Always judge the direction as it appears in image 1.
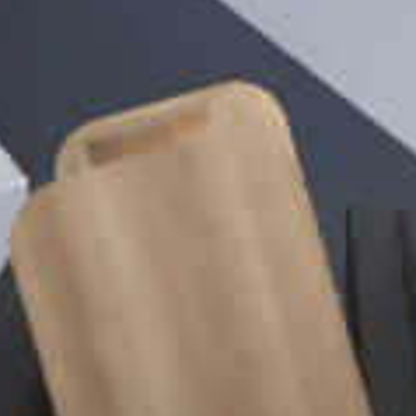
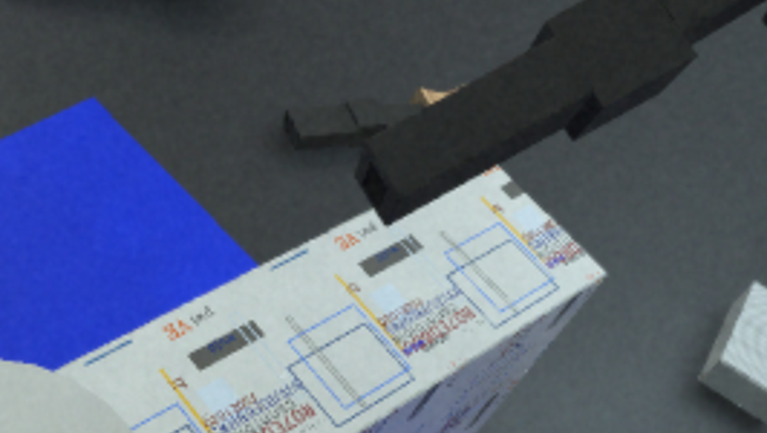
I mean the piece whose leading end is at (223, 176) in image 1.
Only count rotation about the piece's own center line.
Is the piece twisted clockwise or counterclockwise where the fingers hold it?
Counterclockwise
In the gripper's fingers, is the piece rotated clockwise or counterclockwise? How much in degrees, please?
Counterclockwise, 16°
